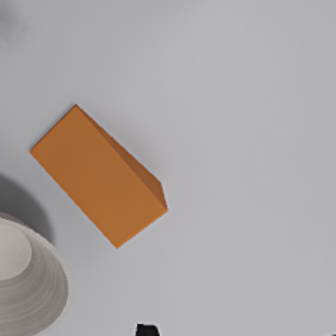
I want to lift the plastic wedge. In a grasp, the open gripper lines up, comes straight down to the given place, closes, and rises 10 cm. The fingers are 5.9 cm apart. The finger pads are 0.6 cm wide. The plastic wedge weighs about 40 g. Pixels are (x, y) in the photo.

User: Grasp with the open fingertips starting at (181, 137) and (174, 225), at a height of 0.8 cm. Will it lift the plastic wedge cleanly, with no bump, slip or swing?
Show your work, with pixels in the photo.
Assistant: Way in: clear.
Between the pads: nothing. They close 0.5 cm to the side of it.
Answer: No.
